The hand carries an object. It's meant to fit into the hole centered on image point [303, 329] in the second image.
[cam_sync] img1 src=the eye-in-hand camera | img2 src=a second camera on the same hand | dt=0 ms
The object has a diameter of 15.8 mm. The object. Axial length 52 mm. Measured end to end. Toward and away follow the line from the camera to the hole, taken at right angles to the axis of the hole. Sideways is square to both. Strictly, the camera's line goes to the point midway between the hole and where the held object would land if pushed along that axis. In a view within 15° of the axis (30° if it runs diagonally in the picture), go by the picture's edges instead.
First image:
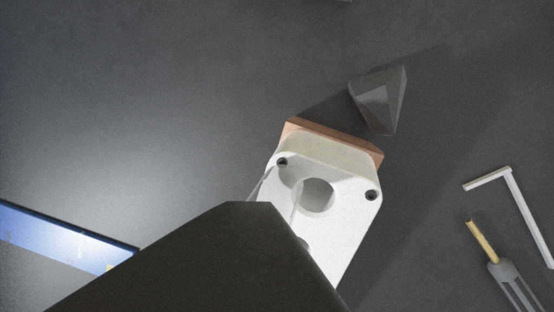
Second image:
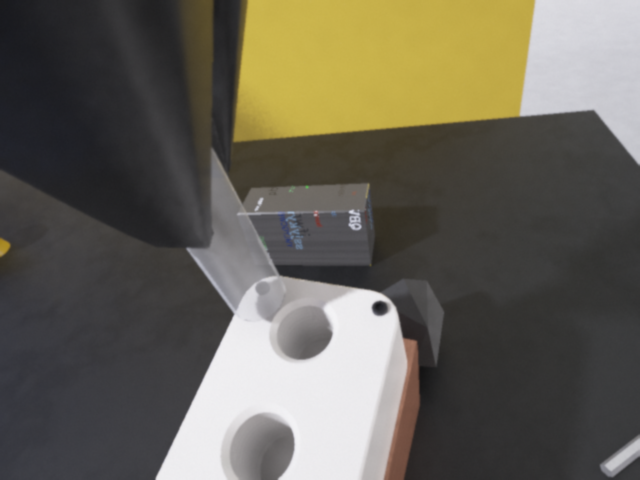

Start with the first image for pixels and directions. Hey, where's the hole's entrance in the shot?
(314, 197)

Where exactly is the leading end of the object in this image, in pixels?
(283, 182)

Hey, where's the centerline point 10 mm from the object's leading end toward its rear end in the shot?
(277, 194)

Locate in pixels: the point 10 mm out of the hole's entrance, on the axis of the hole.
(312, 211)

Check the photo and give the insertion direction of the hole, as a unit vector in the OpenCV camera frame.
[0.22, -0.37, 0.90]

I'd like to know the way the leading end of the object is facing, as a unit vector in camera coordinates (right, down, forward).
[0.22, -0.33, 0.92]

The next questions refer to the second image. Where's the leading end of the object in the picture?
(259, 298)

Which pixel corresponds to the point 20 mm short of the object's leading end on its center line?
(232, 254)

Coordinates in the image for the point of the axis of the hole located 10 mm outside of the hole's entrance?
(292, 311)

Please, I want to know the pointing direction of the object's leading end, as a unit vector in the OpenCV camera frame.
[0.24, 0.65, 0.72]

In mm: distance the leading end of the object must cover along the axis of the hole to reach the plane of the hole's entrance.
4.7 mm

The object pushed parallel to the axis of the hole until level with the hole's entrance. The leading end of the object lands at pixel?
(265, 307)

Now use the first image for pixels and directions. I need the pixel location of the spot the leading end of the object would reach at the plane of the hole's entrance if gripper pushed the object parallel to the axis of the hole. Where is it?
(285, 177)

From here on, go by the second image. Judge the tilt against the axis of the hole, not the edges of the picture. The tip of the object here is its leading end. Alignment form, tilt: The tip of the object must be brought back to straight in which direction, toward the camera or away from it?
The tip must be brought back 2.3° away from the camera.

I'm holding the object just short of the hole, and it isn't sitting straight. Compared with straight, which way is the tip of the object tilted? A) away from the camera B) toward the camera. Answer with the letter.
B

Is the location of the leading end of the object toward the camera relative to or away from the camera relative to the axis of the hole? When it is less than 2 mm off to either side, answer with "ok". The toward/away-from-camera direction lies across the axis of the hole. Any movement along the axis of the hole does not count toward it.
away

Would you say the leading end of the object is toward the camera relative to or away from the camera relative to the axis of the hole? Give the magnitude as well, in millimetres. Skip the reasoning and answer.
13.2 mm away

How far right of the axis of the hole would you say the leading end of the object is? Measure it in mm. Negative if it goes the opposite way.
-5.7

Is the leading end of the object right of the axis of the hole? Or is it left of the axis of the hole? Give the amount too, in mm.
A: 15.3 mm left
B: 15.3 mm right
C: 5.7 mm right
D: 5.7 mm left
D

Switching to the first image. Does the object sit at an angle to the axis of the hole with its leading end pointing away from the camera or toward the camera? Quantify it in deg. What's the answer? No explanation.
2.3° away

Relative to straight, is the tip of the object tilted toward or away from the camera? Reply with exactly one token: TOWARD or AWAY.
AWAY
